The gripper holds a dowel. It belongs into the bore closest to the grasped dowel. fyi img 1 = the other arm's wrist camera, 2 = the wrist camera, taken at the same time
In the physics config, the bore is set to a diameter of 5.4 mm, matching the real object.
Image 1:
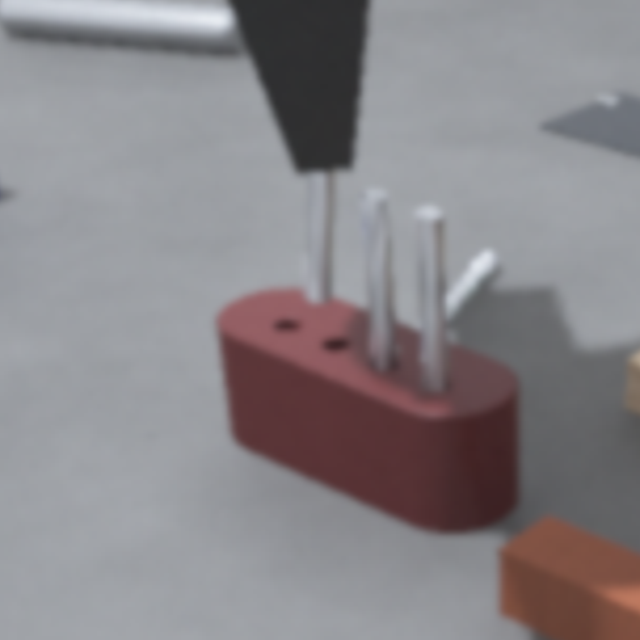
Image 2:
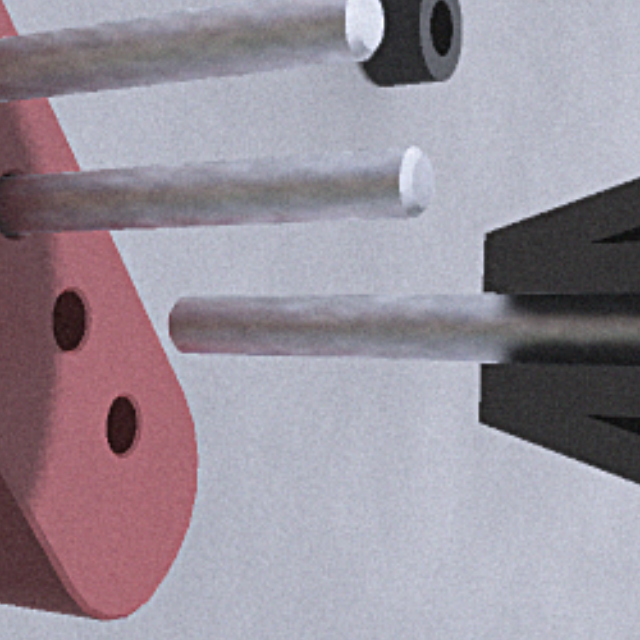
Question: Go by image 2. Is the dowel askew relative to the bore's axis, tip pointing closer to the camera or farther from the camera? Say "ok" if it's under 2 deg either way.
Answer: farther
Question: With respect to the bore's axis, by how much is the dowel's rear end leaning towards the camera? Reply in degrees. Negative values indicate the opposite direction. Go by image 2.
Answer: +6
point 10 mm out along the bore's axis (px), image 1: (331, 296)
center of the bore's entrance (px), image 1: (335, 343)
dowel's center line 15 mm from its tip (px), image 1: (320, 225)
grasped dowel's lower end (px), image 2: (180, 324)
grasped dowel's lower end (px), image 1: (318, 300)
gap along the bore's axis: 9 mm
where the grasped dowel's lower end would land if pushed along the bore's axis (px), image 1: (322, 344)
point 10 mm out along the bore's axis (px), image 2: (173, 321)
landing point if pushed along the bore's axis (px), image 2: (88, 323)
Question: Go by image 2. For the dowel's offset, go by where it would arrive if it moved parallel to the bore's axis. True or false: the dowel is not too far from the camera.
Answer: False
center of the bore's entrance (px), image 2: (72, 320)
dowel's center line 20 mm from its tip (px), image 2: (403, 327)
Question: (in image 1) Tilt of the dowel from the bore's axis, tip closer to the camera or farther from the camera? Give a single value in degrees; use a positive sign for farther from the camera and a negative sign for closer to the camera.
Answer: 0
